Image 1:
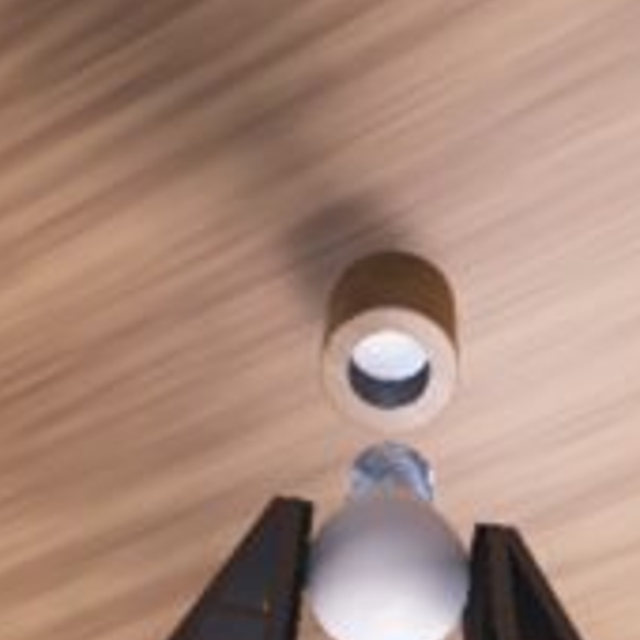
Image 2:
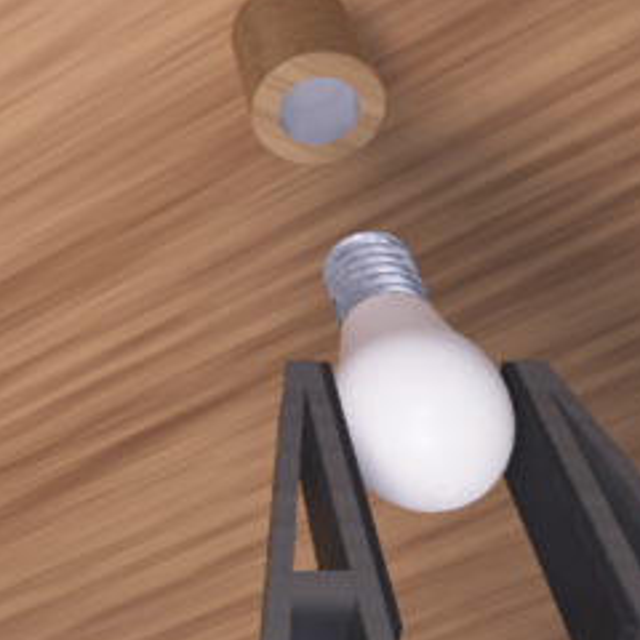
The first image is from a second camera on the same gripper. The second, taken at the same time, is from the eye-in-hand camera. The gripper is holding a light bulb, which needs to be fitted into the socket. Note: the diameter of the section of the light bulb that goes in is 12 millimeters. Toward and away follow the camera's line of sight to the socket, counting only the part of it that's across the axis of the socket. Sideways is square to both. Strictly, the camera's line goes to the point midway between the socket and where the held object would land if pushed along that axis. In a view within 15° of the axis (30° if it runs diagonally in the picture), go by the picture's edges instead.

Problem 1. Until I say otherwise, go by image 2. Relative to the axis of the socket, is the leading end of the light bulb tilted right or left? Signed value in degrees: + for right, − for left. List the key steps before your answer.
Leading end at (366, 263)
30 mm back along its center line: (432, 451)
If it were straight, that would be at (432, 451)
The difference has a component of 0.0 px right
At about 9.31 px/mm, that's 0.0 / 9.31 = 0.0 mm
Its back end leans asin(0.0 / 30) = 0° that way
Answer: 0
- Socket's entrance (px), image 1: (388, 372)
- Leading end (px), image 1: (390, 479)
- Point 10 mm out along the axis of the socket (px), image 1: (387, 398)
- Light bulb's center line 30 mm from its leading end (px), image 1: (385, 597)
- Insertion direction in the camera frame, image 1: [0.13, -0.44, 0.89]
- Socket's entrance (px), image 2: (318, 111)
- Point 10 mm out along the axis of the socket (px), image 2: (331, 147)
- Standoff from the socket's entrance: 36.4 mm
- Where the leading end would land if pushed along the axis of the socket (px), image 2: (313, 112)
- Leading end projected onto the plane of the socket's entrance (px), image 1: (394, 371)

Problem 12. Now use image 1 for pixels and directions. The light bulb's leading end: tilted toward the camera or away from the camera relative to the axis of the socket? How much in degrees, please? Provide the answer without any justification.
0°

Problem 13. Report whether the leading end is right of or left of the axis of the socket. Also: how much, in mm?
Right, 0.9 mm

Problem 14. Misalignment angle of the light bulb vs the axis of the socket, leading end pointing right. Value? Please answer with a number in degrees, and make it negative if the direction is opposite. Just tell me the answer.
0
